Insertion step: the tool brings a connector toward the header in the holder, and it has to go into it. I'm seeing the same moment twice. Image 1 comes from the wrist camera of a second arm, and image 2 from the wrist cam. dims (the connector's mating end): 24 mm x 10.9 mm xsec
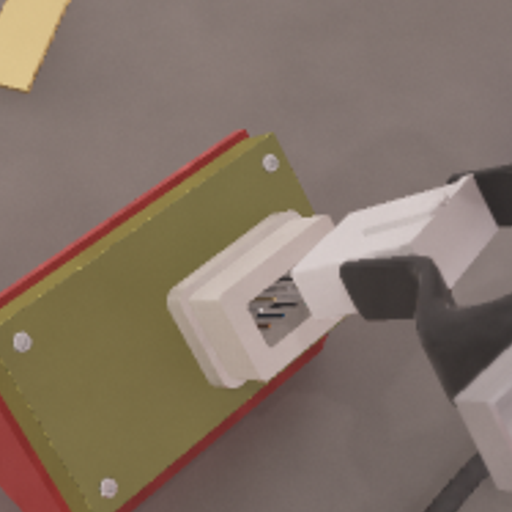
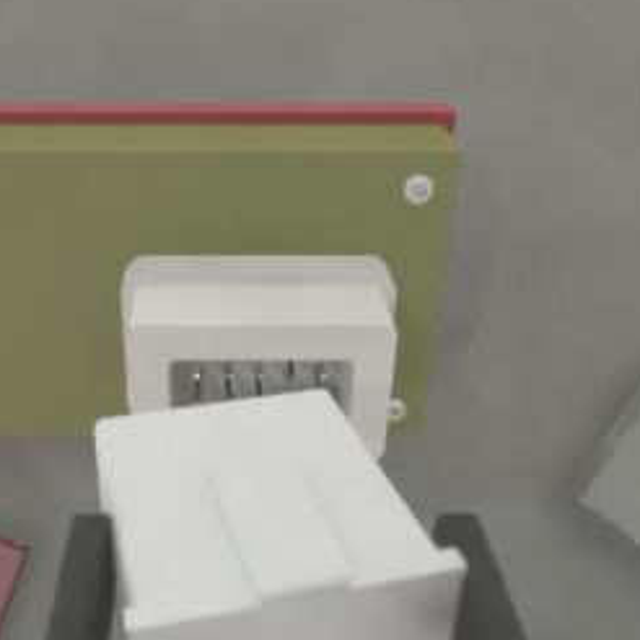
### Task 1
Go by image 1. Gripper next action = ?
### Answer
Tilt the connector's back end 8° down in the image and 12° towards the camera, pivoting on its leading end. Move the connector 0.006 m down in the image and 0.010 m away from the camera. Then guide it straight in.
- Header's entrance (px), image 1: (296, 296)
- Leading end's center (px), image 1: (333, 265)
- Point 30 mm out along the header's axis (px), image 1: (394, 292)
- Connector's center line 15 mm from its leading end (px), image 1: (398, 249)
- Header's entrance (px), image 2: (260, 395)
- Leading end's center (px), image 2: (215, 447)
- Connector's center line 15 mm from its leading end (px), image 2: (256, 544)
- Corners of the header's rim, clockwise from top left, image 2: (167, 359), (355, 359), (348, 430), (170, 430)
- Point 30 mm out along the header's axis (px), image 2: (272, 555)
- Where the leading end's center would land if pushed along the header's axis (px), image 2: (216, 331)
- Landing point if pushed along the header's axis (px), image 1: (256, 271)
